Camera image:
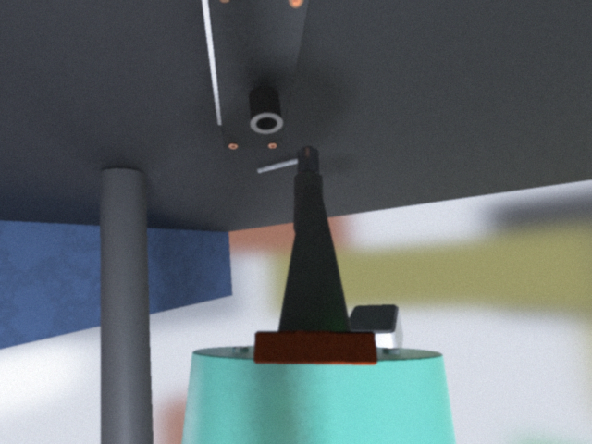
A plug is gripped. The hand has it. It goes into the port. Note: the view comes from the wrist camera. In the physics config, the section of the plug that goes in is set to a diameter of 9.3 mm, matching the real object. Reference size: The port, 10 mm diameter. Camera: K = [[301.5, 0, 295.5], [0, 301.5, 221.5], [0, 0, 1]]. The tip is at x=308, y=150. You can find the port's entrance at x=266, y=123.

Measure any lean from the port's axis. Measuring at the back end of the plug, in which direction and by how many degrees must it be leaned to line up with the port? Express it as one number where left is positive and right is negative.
-7°
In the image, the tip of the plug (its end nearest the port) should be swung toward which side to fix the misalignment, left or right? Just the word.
left
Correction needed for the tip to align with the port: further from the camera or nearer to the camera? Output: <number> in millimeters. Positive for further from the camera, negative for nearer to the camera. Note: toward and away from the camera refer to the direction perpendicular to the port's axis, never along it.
+2
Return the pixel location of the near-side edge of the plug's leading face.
x=307, y=145
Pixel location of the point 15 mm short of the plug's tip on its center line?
x=308, y=180
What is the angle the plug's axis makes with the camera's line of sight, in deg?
57°
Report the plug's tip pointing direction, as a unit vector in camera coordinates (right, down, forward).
[0.01, -0.94, 0.34]
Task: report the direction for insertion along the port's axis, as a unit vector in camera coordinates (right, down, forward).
[-0.12, -0.95, 0.30]
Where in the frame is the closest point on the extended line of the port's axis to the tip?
x=270, y=156
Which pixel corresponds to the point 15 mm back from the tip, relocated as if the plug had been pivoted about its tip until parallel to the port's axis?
x=312, y=181
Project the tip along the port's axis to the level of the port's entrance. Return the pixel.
x=303, y=117
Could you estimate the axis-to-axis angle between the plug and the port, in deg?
7°
